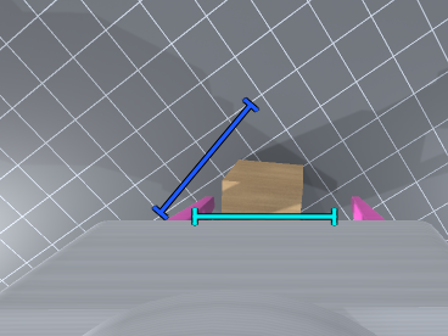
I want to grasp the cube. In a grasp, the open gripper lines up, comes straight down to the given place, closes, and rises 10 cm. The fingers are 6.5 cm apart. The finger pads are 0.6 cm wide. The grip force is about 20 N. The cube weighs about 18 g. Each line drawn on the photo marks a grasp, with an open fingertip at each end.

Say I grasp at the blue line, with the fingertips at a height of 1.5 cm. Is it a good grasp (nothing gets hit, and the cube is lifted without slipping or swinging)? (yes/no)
no
